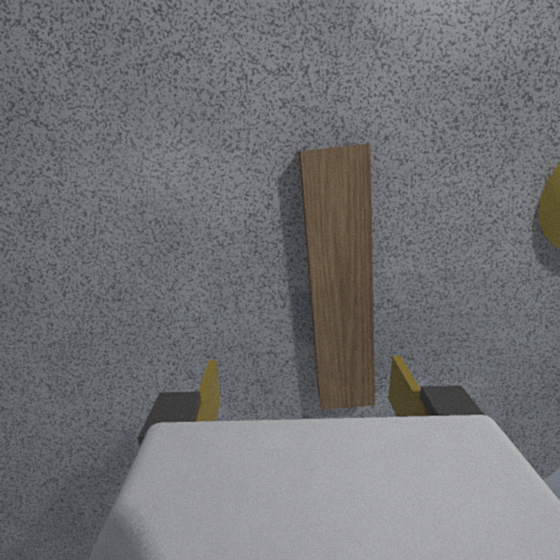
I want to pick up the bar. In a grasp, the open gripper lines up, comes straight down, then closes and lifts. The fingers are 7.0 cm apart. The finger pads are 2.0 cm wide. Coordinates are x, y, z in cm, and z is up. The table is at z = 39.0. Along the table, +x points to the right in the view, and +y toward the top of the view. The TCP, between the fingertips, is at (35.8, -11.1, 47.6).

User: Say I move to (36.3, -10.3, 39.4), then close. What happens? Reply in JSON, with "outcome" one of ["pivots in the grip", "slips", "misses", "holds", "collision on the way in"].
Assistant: {"outcome": "collision on the way in"}

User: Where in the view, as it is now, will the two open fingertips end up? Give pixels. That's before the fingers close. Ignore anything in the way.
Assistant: (246, 290) and (359, 287)

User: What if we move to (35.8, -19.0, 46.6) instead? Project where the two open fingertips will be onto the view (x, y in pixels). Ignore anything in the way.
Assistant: (230, 500) and (367, 497)

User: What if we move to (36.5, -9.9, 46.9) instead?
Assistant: (237, 346) and (405, 343)

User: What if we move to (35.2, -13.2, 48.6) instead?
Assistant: (204, 439) and (377, 435)

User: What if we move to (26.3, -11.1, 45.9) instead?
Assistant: (13, 358) and (168, 355)

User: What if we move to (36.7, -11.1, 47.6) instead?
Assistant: (240, 380) and (411, 376)

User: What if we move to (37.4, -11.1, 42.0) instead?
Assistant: (263, 319) and (388, 316)

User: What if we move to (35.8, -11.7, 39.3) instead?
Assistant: (238, 309) and (349, 307)

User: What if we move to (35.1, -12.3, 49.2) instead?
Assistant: (197, 431) and (382, 427)
